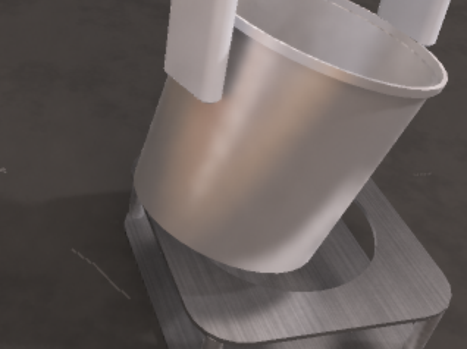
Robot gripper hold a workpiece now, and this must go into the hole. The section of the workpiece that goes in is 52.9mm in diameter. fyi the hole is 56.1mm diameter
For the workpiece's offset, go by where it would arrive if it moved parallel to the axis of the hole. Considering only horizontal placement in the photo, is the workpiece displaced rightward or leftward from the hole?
It's displaced leftward.

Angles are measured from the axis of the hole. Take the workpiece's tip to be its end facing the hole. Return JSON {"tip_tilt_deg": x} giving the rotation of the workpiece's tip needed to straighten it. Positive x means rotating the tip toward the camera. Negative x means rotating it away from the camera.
{"tip_tilt_deg": -11}

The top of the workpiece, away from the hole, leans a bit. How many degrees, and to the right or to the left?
11° to the right

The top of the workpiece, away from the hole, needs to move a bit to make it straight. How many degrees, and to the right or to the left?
11° to the left

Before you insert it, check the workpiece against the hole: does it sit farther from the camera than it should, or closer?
Closer

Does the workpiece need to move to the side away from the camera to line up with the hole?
Yes

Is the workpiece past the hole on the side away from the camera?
No
